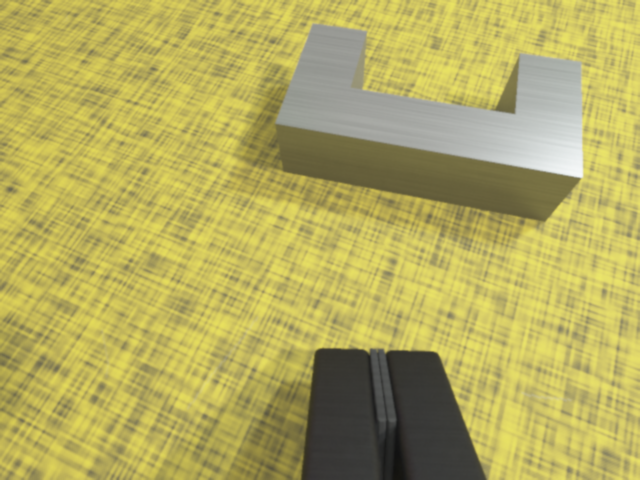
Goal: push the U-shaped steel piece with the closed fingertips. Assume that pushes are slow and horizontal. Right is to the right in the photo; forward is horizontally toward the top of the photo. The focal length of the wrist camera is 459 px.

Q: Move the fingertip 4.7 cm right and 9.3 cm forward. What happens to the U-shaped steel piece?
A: It slides, and turns counterclockwise by about 40° (seen from above).
